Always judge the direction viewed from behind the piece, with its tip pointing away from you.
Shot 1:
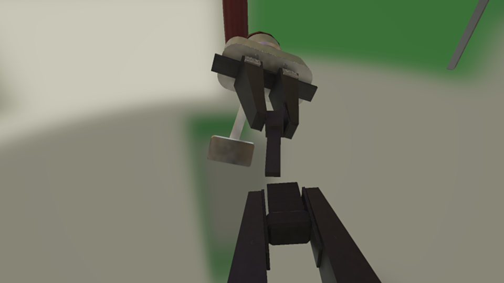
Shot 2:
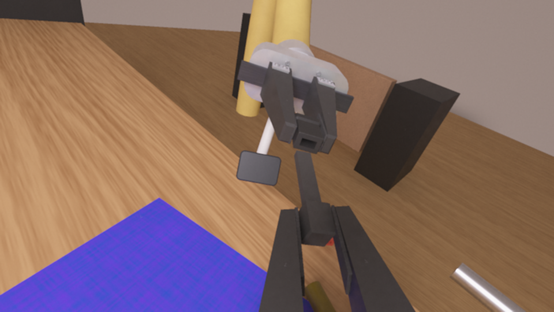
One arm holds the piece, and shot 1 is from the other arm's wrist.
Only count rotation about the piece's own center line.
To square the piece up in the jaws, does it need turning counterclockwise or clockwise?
counterclockwise
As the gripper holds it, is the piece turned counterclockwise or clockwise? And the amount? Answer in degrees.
clockwise, 22°
